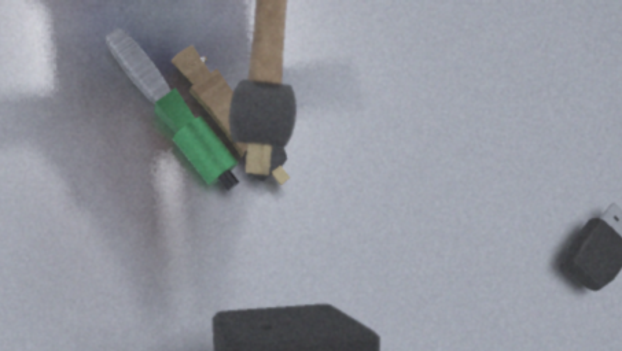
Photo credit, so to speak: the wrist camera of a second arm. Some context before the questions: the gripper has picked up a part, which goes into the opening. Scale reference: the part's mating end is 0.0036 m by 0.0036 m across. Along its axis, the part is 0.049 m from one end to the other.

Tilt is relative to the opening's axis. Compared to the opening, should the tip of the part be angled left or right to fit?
Right.
